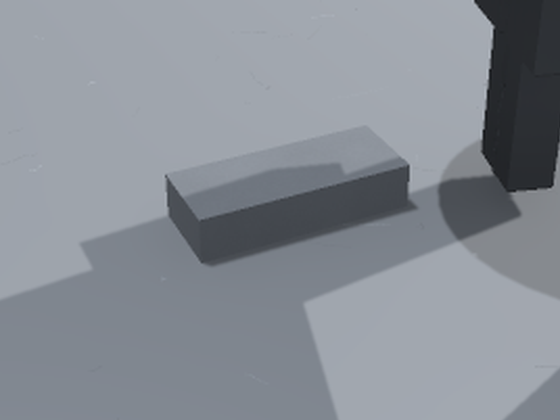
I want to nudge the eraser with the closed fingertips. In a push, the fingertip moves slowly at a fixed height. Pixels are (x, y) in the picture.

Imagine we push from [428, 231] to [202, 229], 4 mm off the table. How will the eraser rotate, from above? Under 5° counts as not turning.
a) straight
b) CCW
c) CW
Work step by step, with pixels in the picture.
In the picture, it goes mostly left.
The center of mass is at [288, 190]. Projected to the push's height, it's at [288, 195].
The push's line passes below the center of mass.
Pushing left, below the center of mass, turns it clockwise.
Answer: c
